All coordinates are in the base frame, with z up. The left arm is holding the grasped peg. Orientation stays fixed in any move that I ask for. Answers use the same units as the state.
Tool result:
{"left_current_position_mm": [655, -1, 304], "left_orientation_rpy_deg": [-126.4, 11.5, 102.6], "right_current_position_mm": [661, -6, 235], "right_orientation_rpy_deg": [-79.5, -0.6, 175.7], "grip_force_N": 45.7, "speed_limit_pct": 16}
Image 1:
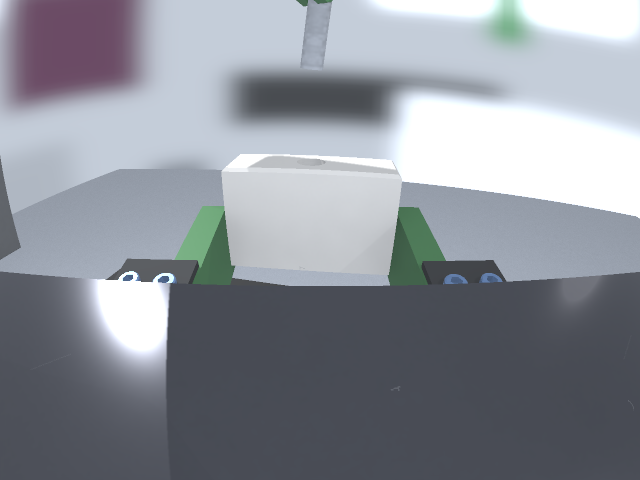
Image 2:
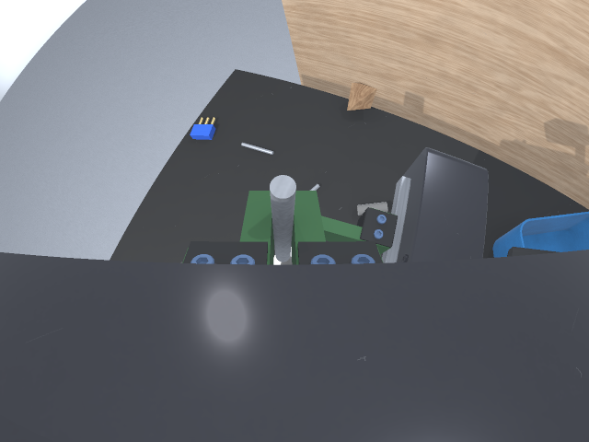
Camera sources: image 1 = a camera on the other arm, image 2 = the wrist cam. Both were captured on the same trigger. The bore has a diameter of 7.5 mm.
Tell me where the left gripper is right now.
[655, -1, 304]

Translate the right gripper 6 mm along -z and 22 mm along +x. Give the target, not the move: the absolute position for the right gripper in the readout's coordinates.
[683, -6, 229]
